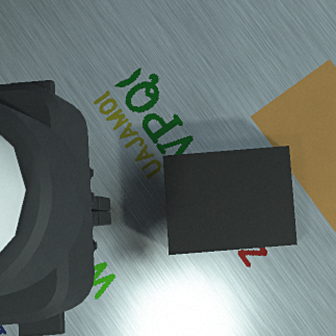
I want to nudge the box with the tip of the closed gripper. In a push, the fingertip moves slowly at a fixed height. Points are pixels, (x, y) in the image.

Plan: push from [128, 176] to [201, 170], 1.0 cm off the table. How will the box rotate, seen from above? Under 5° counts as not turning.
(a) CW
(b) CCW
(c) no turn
a
